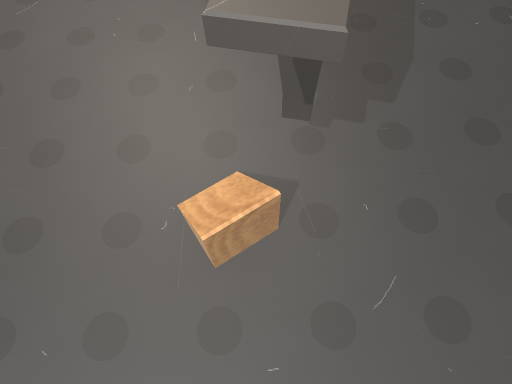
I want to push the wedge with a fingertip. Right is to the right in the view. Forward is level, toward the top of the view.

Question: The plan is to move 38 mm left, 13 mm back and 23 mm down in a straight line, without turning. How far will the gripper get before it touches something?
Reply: All the way
